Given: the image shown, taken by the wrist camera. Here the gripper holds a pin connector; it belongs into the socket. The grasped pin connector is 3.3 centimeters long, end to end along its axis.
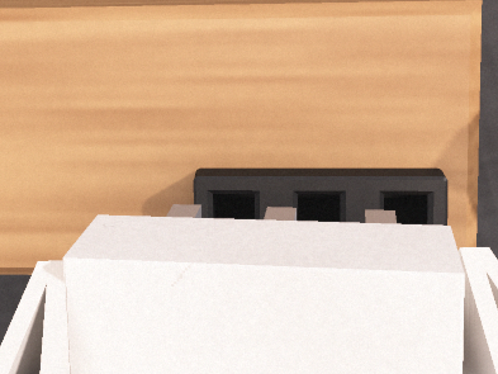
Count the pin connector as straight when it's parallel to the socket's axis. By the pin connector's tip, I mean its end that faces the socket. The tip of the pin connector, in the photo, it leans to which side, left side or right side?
right
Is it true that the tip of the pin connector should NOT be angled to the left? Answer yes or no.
no
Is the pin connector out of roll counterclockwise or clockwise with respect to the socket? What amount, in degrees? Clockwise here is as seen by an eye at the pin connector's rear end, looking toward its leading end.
Counterclockwise, 0.1°
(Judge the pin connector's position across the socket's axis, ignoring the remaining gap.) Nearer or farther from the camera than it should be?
nearer
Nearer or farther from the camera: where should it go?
farther
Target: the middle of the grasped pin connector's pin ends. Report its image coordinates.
(281, 221)
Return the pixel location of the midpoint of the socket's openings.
(319, 216)
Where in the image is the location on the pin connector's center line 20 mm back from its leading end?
(268, 280)
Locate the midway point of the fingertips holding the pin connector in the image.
(259, 279)
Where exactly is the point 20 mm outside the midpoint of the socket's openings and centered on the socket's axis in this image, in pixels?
(326, 266)
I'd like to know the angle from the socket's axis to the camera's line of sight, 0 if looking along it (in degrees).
17.8°
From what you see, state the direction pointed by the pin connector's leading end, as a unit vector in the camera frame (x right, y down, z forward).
[0.19, -0.16, 0.97]
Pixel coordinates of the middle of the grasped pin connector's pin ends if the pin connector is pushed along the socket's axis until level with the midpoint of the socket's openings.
(281, 187)
